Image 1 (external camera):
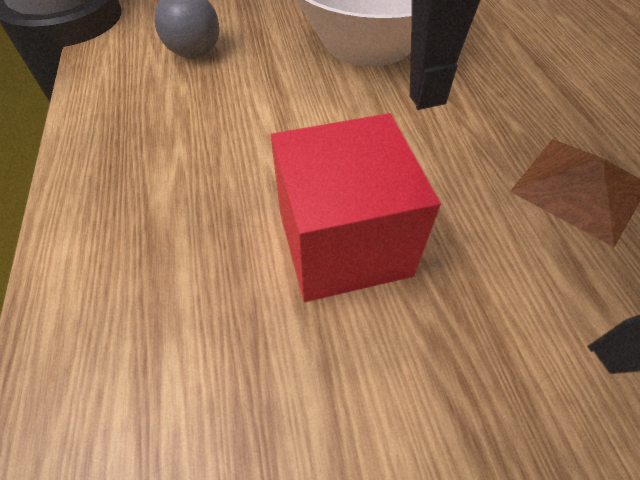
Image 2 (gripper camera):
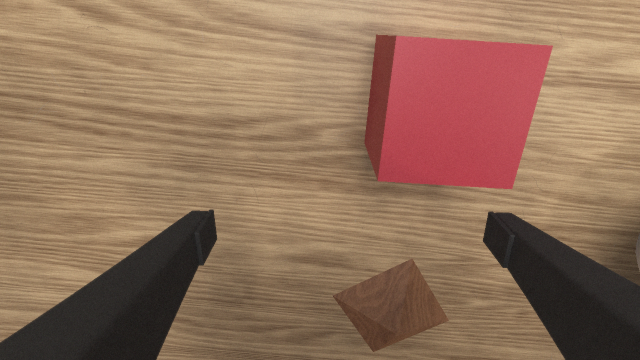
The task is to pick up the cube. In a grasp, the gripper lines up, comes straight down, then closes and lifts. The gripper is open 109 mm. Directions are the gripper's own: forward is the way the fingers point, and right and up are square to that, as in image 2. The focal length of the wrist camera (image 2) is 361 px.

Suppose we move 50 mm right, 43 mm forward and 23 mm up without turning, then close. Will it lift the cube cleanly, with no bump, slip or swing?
Yes
